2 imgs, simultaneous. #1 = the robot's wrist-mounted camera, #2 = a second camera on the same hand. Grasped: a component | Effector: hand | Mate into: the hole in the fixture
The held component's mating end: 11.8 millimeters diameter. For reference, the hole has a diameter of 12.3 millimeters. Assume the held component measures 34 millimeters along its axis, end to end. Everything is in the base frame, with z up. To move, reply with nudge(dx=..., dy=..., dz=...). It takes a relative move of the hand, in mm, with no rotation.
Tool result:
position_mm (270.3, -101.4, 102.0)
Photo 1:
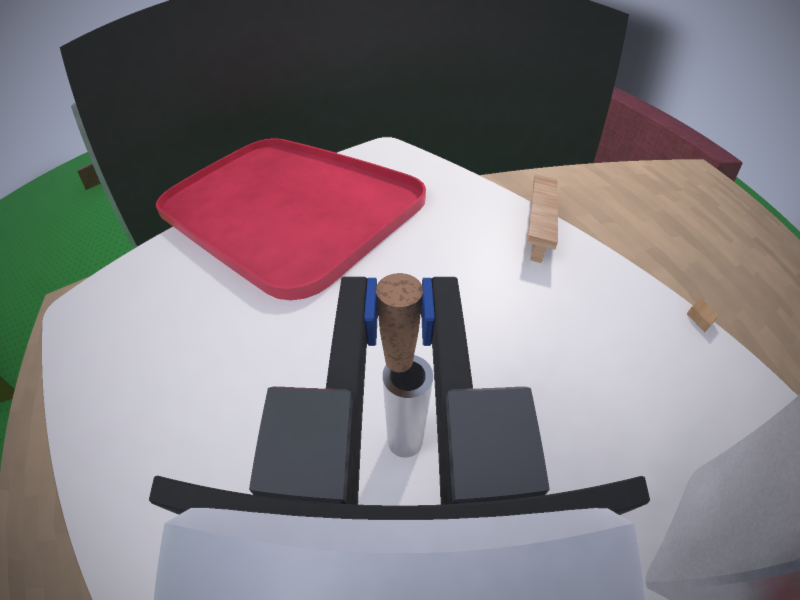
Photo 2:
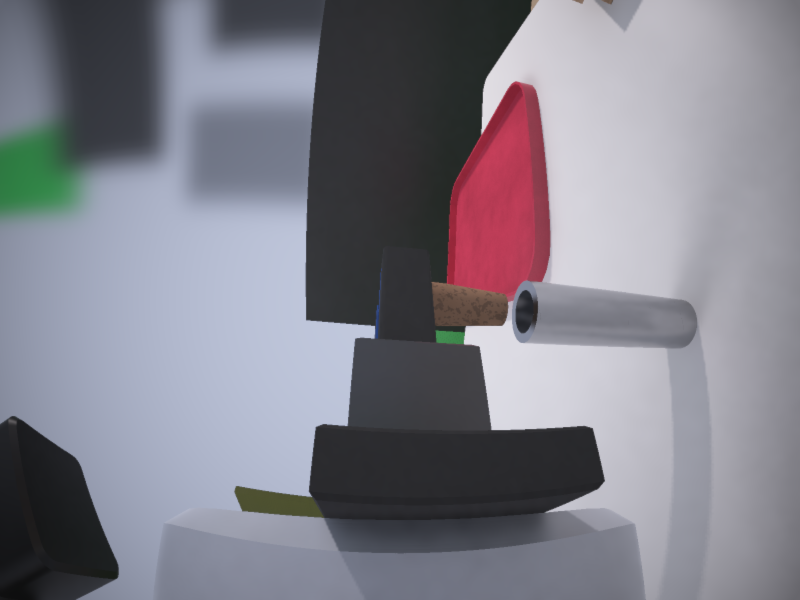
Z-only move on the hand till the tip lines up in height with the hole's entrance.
nudge(dx=0.0, dy=0.0, dz=-5.1)
